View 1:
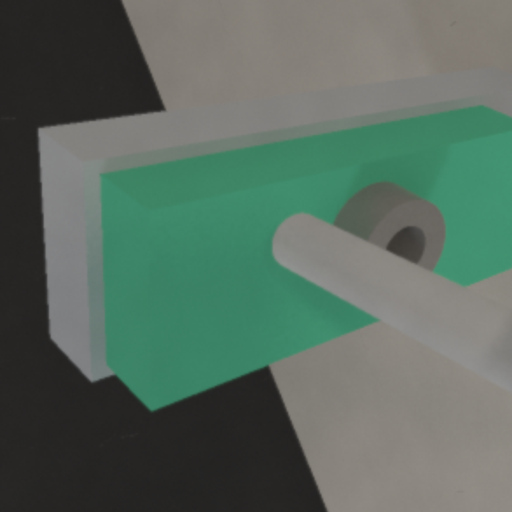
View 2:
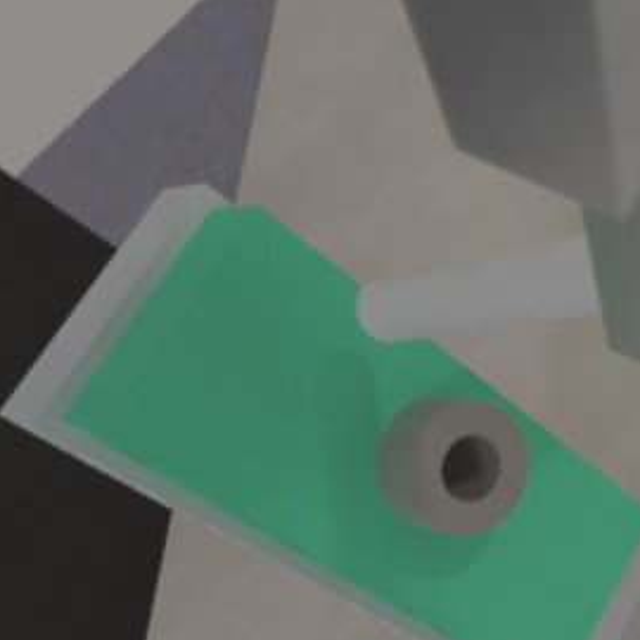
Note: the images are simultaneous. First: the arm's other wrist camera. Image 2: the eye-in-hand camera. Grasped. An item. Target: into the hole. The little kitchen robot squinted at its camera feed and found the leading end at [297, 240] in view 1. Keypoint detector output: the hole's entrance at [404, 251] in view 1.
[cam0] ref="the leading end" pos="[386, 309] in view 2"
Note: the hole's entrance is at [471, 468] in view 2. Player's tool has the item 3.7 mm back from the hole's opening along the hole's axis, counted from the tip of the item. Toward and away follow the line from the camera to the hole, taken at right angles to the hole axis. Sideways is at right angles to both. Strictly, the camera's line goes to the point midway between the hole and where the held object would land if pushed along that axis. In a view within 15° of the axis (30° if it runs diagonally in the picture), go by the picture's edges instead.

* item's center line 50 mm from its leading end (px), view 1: [480, 333]
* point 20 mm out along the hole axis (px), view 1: [467, 288]
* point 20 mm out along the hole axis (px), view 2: [537, 483]
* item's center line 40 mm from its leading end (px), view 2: [540, 283]
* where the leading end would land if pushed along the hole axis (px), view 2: [375, 308]
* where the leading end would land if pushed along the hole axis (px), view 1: [286, 233]

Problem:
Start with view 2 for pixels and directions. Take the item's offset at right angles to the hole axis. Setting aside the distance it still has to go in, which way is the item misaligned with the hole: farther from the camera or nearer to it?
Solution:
Nearer

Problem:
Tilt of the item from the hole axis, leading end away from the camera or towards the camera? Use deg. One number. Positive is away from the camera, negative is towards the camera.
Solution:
-1

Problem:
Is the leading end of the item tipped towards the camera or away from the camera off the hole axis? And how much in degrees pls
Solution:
towards, 1 deg

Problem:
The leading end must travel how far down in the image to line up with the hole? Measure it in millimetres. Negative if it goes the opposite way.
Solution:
+24

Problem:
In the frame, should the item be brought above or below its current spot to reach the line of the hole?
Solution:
Below

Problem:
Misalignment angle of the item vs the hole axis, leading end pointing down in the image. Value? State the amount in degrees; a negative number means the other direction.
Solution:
+7

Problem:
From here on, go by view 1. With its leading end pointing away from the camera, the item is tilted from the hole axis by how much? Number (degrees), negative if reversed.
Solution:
+6

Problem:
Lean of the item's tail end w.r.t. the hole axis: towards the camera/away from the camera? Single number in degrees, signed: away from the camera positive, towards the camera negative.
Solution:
-6

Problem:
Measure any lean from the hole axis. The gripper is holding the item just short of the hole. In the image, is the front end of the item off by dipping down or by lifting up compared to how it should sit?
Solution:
down
